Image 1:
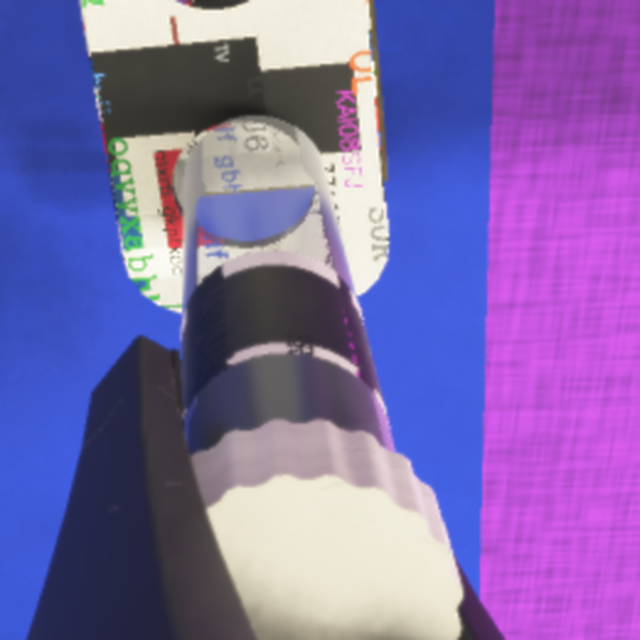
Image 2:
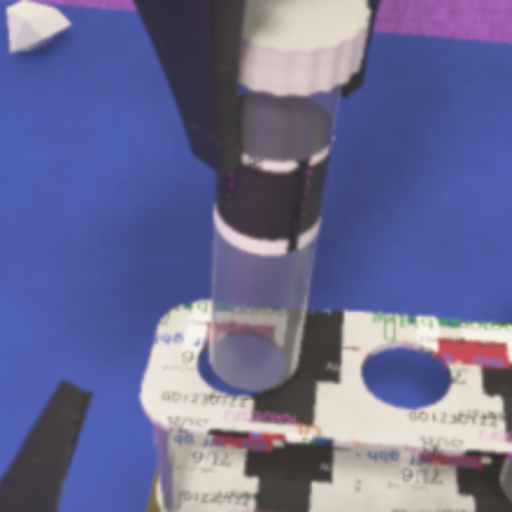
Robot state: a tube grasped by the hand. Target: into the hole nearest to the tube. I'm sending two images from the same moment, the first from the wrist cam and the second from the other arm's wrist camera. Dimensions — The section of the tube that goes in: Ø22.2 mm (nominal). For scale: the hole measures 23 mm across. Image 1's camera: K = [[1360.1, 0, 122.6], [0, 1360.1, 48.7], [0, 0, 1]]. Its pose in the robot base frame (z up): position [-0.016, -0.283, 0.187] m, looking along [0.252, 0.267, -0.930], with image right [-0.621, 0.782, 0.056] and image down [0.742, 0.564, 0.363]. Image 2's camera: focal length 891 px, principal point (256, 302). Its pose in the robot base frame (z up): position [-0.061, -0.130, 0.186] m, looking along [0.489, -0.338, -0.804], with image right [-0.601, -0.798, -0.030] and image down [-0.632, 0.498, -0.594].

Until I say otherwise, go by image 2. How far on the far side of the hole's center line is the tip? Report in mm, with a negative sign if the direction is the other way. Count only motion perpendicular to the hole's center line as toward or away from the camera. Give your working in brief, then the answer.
Image 2: tip at (253, 357), hole at (241, 361)
Image 1: tip at (254, 179), hole at (243, 186)
Let g be the gap along the axis, d the offset away from image 2's camera, and s the offset to the right in image 2
s ≈ 3.1 mm
In image 2 it looks 1.0 mm out along the axis: 0.67 g + 0.74 d - 0.01 s = 1.0
In image 1 it looks 1.7 mm across the axis (right is positive): -0.96 d - 0.29 s = 1.7
Solving: g = 4.5 mm, d = -2.7 mm
So: -2.7
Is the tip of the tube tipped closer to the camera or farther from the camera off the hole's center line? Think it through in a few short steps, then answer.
Tip at (253, 357)
50 mm back along its center line: (267, 210)
If it were straight, that would be at (249, 197)
The difference has a component of 12.2 px closer to the camera
At about 2.94 px/mm, that's 12.2 / 2.94 = 4.1 mm
Its rear end leans asin(4.1 / 50) = 5° that way, so its tip points farther from the camera
So: Farther
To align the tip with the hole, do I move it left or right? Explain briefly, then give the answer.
Tip at (253, 357), hole at (241, 361)
Gap along the axis ≈ 4.5 mm
Pushed straight in, it lands at (253, 369)
Its miss has a component of 12.0 px right
Scale that way ≈ 3.92 px/mm
Offset = 12.0 / 3.92 = 3.1 mm
So: Left
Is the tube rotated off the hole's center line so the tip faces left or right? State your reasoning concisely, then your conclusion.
Tip at (253, 357)
50 mm back along its center line: (267, 210)
If it were straight, that would be at (249, 197)
The difference has a component of 17.4 px right
At about 4.76 px/mm, that's 17.4 / 4.76 = 3.7 mm
Its rear end leans asin(3.7 / 50) = 4° that way, so its tip points left
So: Left
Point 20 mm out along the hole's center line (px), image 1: (239, 251)
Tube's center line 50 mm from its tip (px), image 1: (272, 340)
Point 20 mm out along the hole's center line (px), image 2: (239, 305)
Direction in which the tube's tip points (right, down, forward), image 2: [-0.06, 0.66, 0.75]
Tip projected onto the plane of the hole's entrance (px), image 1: (254, 166)
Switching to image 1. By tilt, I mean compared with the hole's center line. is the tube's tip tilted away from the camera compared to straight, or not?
yes
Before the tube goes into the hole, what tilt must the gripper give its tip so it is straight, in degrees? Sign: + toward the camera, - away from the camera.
+5°
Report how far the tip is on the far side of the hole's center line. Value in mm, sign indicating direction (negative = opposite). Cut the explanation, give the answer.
-3.7
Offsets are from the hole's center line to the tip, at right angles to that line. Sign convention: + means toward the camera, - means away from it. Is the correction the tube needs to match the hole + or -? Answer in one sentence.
The correction is -.
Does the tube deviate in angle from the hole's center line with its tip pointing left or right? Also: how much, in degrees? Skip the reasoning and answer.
Left, 3°
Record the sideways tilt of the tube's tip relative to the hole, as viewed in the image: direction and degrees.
Left, 3°
